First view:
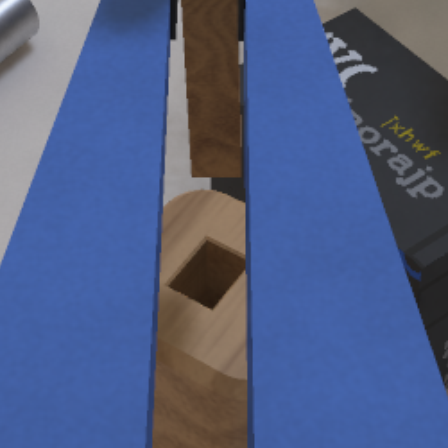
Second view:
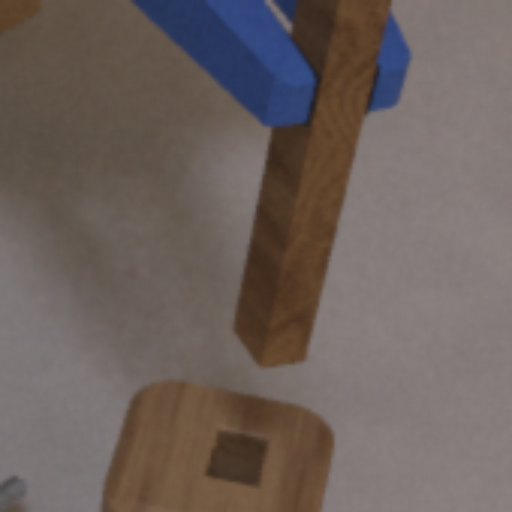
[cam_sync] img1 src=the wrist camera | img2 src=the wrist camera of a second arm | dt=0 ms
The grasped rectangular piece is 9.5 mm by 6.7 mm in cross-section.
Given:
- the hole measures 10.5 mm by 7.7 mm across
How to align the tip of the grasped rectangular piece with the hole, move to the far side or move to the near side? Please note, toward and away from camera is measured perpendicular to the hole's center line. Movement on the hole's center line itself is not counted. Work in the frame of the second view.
Far side

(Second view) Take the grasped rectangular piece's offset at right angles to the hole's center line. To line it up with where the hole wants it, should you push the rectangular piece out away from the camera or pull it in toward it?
Push out

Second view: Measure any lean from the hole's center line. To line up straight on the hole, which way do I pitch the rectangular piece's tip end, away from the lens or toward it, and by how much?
Away from the lens, 6°

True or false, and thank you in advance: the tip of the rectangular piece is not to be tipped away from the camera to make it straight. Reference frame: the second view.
False

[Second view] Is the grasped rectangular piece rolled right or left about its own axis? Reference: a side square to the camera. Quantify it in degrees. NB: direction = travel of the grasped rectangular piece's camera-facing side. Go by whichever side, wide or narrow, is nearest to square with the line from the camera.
Right, 31 degrees

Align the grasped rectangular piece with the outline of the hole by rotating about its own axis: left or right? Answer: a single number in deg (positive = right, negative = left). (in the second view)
-32

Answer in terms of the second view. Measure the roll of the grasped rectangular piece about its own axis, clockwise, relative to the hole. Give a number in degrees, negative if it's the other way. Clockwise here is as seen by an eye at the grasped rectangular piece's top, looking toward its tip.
-32

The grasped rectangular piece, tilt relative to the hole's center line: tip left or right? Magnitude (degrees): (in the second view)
Right, 1 degree

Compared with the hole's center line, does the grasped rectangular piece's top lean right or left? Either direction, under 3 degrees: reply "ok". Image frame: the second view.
ok
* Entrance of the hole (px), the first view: (209, 272)
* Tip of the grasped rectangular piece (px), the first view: (216, 151)
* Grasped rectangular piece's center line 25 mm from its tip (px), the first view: (211, 24)
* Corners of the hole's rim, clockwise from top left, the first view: (206, 238), (250, 260), (212, 308), (167, 284)
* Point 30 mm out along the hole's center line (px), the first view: (212, 124)
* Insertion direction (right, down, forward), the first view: [-0.02, 0.79, 0.62]
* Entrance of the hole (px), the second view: (237, 455)
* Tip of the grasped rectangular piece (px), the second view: (267, 347)
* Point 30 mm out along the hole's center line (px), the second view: (276, 295)
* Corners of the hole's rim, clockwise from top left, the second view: (218, 427), (268, 437), (257, 485), (206, 474)
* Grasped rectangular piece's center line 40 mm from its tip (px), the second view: (329, 63)
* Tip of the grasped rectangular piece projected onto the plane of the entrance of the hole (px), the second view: (239, 466)
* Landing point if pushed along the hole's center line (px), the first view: (213, 261)

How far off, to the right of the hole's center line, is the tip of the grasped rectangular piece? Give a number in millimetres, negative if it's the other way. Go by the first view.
+0.6

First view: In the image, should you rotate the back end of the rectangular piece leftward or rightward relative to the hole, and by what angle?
Rightward, 2°
